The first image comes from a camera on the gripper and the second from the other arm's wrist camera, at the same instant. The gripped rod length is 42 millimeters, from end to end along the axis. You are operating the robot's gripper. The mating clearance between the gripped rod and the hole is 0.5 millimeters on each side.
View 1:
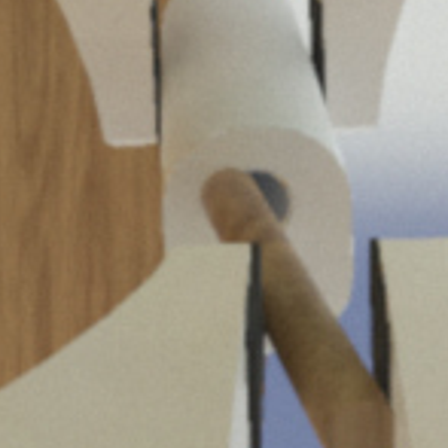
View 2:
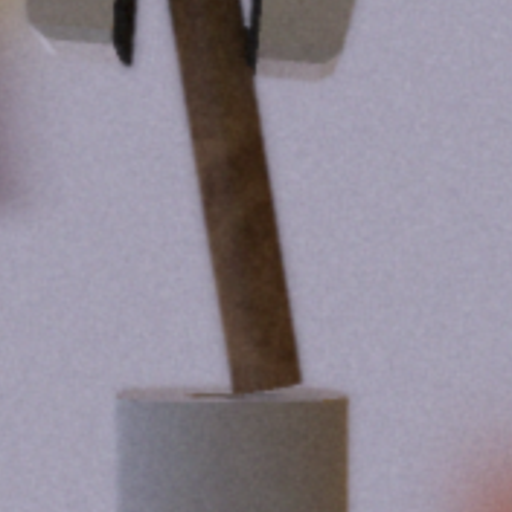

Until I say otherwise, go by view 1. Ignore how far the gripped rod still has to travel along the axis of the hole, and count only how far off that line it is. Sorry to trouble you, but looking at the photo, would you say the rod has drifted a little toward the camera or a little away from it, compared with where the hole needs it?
toward
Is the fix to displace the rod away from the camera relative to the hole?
Yes
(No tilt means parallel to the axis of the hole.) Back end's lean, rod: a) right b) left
a
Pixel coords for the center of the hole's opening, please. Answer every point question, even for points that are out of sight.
(255, 205)
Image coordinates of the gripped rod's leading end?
(228, 194)
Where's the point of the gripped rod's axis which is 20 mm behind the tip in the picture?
(281, 292)
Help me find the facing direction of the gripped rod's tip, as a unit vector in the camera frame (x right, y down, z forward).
[-0.25, -0.24, 0.94]
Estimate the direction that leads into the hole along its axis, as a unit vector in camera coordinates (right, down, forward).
[-0.09, -0.25, 0.96]
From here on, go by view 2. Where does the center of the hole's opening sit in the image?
(234, 395)
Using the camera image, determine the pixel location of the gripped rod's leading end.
(268, 388)
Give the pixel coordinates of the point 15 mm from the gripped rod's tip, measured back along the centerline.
(233, 178)
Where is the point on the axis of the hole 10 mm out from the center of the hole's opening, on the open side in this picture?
(234, 256)
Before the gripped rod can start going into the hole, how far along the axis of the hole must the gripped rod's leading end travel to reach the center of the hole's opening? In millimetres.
1 mm
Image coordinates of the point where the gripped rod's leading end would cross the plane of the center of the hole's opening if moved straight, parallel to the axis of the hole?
(268, 396)
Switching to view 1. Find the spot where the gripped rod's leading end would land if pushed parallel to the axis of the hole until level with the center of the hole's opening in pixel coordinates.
(227, 192)
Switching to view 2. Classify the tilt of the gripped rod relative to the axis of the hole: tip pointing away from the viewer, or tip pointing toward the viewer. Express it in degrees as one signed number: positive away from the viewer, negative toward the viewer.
-0.1
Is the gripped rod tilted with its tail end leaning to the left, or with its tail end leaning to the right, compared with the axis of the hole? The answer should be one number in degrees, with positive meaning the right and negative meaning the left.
-9.5
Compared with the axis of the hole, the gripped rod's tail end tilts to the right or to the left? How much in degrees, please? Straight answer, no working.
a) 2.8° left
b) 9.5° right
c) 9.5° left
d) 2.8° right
c
